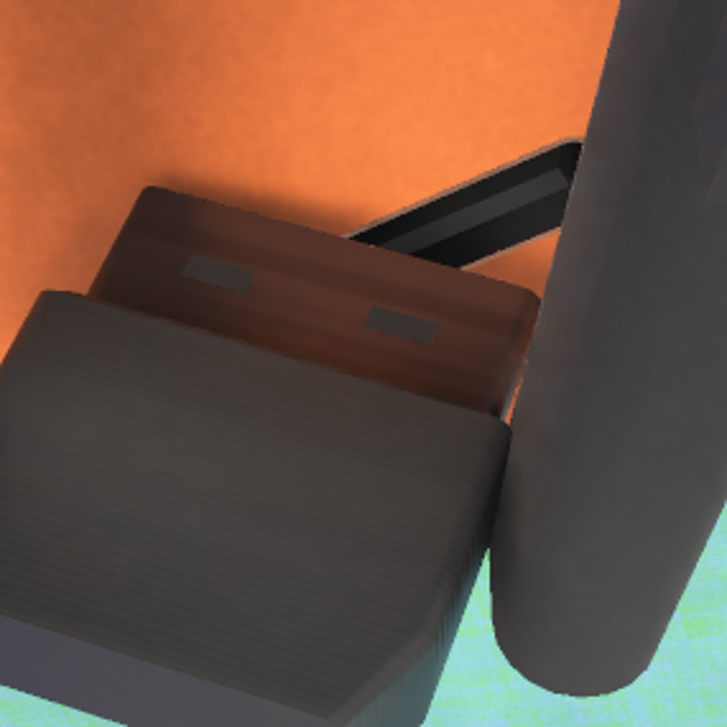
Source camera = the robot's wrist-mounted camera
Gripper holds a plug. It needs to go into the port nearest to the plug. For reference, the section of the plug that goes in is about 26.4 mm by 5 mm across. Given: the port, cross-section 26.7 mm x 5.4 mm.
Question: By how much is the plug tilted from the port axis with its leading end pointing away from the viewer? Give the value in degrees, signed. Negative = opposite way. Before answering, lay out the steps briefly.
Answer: If it were straight, the plug would be seen about 39° from end-on
It's seen about 51° from end-on
Its rear end leans 51 - 39 = 12° away from the viewer, so its leading end points toward the viewer
=> -12
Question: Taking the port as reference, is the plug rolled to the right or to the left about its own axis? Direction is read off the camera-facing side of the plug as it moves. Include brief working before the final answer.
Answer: Across its leading end, its midline runs from (142, 206) to (541, 317)
Matched to the port, that would run from (184, 296) to (515, 220)
So it's rolled about 36° to the right
=> Right
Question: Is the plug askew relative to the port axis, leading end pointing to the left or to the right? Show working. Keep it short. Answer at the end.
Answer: Leading end at (338, 260)
30 mm back along its center line: (160, 654)
If it were straight, that would be at (268, 623)
The difference has a component of 106.1 px to the left
At about 18.59 px/mm, that's 106.1 / 18.59 = 5.7 mm
Its rear end leans asin(5.7 / 30) = 11° that way, so its leading end points to the right
=> Right
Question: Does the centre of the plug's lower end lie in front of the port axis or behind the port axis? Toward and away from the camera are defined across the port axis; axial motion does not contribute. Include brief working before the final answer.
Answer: Leading end at (338, 260), port at (416, 247)
Gap along the axis ≈ 3.9 mm
Pushed straight in, it lands at (345, 221)
Its miss has a component of 13.4 px toward the viewer
Scale that way ≈ 12.56 px/mm
Offset = 13.4 / 12.56 = 1.1 mm
=> In front
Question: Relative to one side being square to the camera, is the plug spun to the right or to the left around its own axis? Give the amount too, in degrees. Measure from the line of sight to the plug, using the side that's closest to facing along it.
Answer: 15° left
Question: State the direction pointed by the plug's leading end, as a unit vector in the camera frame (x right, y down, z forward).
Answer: [0.34, -0.82, 0.47]
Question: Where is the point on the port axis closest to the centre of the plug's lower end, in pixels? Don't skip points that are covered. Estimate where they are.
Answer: (410, 286)
